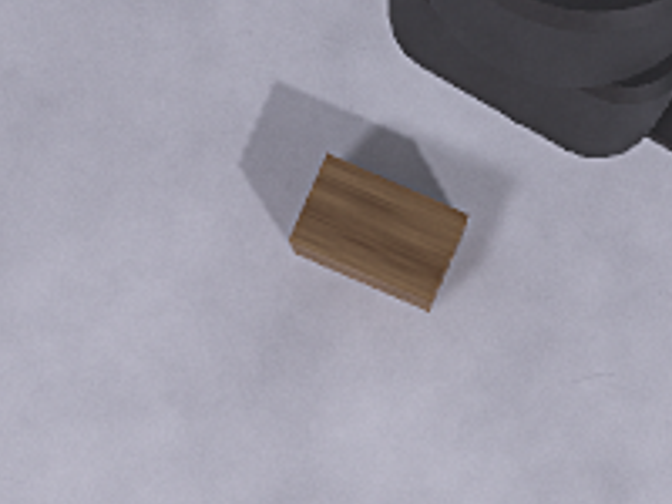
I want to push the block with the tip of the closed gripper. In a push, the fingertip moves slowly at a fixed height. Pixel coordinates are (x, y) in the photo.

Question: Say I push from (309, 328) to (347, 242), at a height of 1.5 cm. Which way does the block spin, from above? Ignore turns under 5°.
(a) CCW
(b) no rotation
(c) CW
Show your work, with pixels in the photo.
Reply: In the photo, it goes mostly up.
The center of mass is at (379, 234).
The push's line passes left of the center of mass.
Pushing up, left of the center of mass, turns it clockwise.
Answer: c
